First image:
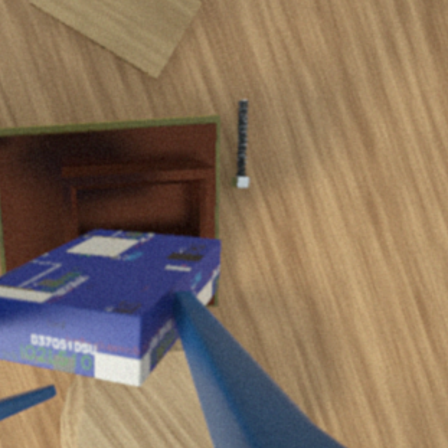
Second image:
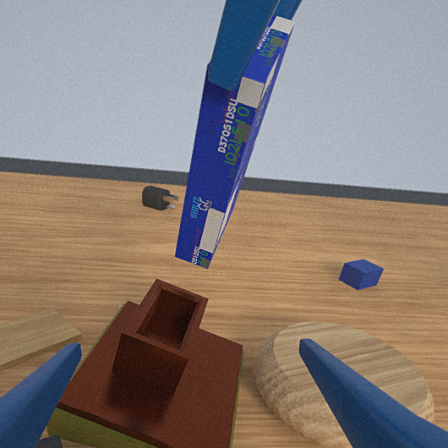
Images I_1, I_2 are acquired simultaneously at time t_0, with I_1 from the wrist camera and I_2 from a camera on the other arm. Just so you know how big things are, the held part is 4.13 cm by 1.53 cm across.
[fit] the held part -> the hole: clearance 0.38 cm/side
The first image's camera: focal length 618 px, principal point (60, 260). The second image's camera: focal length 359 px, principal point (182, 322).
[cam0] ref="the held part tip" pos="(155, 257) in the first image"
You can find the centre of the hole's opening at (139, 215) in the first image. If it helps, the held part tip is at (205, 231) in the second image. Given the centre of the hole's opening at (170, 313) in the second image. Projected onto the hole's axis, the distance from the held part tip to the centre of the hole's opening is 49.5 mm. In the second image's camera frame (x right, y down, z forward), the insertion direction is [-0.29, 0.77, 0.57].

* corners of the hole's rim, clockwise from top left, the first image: (76, 190), (201, 183), (201, 240), (79, 246)
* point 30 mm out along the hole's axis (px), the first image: (148, 234)
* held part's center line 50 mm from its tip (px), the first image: (94, 302)
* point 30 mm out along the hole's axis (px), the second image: (187, 265)
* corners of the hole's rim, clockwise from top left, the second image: (162, 285), (198, 299), (180, 347), (136, 330)
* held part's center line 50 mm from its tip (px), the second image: (233, 127)
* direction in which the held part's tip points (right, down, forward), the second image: [-0.13, 0.49, 0.86]
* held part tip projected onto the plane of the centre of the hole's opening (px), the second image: (175, 315)
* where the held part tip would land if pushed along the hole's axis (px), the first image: (139, 222)
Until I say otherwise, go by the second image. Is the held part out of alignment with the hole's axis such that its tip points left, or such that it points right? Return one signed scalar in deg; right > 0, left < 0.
4
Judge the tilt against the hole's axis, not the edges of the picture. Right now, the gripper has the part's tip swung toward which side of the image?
Right
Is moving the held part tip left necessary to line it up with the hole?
yes
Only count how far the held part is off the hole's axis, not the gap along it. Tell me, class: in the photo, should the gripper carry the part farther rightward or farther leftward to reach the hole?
It should carry it farther leftward.
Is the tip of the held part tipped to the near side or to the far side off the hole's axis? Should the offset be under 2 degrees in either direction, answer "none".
far side
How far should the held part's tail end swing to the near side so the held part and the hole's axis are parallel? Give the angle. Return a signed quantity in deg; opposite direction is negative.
-25
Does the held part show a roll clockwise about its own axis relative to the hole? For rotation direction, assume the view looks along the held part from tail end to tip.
yes
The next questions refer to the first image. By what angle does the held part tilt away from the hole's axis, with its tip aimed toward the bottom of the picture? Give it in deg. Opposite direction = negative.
1
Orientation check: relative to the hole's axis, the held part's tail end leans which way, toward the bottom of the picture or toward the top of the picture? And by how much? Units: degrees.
up, 1 degree
